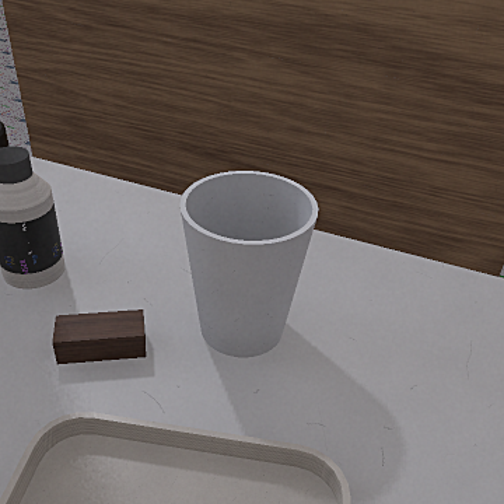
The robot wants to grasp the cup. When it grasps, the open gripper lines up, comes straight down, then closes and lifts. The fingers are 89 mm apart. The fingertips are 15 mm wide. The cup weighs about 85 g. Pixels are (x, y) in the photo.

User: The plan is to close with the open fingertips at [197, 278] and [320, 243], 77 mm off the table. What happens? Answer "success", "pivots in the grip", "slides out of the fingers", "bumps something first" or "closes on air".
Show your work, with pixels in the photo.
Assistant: Way in: clear.
The fingers overlap it by 29 mm from their tips.
Width at the pads: 80 mm
Once gripped, the pads press on it about 20° from head-on.
Weight: about 85 g
Center of mass: [244, 274], 22 mm horizontally from the middle of where it's gripped
The pads can hold that.
Answer: success
